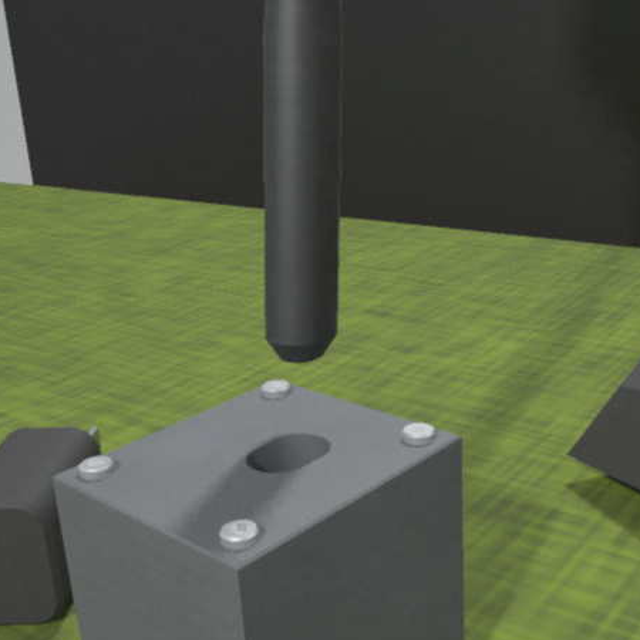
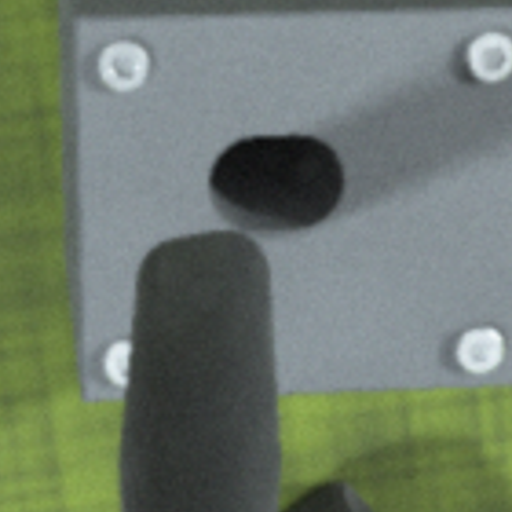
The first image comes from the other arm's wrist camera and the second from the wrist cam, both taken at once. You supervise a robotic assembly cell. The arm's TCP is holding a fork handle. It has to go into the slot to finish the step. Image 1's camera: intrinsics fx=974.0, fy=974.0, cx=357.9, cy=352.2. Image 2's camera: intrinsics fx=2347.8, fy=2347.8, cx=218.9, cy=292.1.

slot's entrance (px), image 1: [288, 452]
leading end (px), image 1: [301, 356]
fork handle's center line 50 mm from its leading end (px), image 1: [303, 70]
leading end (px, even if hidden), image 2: [203, 266]
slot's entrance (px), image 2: [276, 183]
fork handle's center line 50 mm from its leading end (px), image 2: [200, 442]
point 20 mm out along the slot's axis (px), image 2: [298, 236]
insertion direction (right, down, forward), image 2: [-0.10, -0.34, 0.94]
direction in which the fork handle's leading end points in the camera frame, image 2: [0.00, -0.34, 0.94]
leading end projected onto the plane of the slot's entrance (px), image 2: [192, 228]
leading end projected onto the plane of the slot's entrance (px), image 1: [306, 426]
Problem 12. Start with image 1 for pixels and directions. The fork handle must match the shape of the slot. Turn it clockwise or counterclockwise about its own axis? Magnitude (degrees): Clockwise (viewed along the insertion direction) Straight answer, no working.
clockwise, 11°
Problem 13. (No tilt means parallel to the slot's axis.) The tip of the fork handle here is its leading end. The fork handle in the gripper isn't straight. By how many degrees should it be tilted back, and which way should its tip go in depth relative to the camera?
4°, tip away from the camera
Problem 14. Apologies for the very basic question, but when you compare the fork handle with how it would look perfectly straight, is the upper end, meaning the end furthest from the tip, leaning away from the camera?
Yes
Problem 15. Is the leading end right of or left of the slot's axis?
right
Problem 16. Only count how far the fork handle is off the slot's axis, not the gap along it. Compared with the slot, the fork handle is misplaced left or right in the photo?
Right
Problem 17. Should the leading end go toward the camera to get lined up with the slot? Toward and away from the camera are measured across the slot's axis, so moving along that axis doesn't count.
yes
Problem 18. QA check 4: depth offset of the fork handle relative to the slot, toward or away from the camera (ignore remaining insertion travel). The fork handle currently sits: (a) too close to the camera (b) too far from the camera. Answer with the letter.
b
